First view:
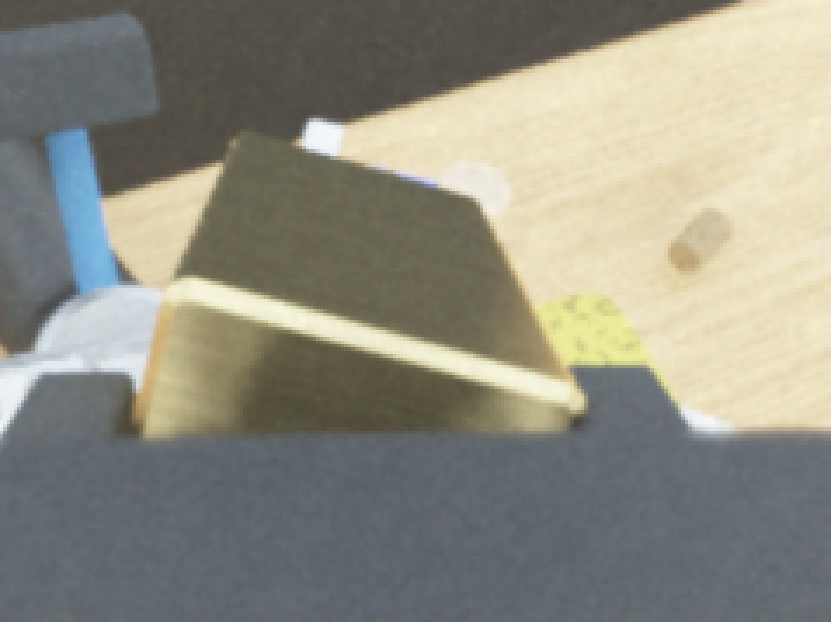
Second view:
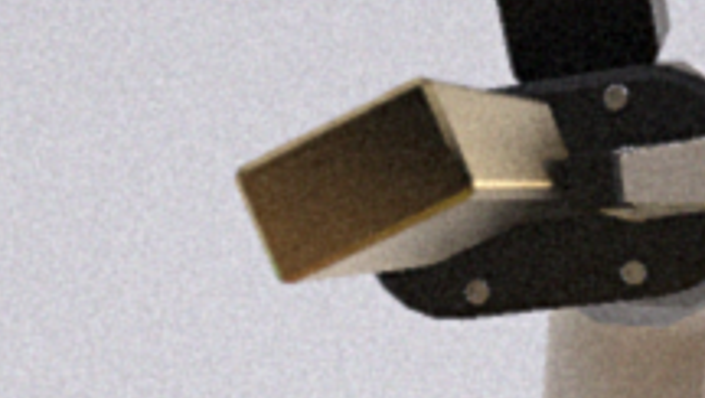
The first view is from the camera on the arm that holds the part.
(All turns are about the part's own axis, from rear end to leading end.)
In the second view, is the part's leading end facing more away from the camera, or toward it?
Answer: Toward

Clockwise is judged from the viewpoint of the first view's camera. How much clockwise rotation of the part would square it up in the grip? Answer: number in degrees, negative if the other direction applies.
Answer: -16.9

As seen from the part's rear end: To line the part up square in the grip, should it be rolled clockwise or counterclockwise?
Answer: Counterclockwise
